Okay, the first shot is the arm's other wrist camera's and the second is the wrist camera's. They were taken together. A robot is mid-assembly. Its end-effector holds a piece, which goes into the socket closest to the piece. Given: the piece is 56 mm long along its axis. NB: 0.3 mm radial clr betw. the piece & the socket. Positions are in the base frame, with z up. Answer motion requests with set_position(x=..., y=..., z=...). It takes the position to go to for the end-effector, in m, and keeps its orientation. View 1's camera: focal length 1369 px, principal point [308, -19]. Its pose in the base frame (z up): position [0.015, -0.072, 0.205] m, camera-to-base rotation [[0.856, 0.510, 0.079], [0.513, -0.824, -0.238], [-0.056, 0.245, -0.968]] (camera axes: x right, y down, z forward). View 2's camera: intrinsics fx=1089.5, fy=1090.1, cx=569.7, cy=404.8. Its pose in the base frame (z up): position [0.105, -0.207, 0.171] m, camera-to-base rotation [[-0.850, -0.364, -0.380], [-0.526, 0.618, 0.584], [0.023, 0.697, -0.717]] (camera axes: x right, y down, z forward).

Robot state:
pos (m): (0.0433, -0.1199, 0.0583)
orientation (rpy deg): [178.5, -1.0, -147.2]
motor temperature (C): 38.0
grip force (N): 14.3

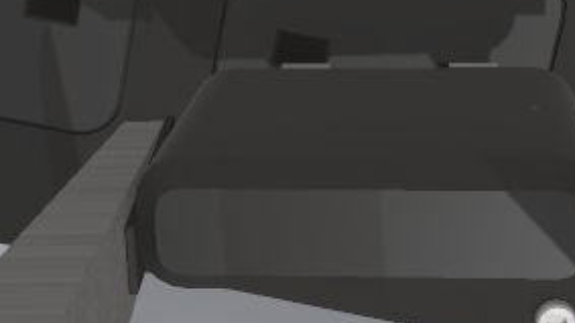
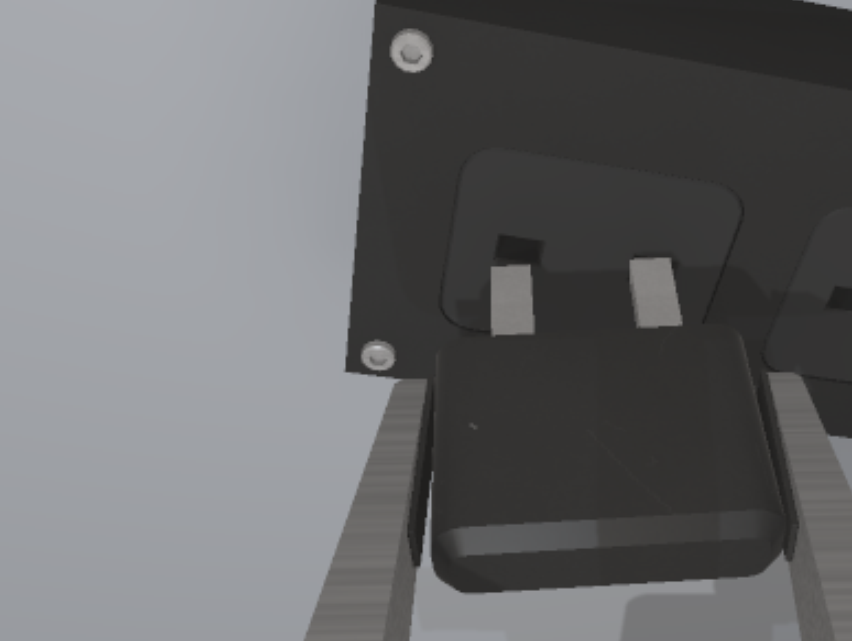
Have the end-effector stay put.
set_position(x=0.0433, y=-0.1199, z=0.0583)

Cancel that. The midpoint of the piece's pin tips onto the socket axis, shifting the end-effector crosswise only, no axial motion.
set_position(x=0.0422, y=-0.1203, z=0.0583)
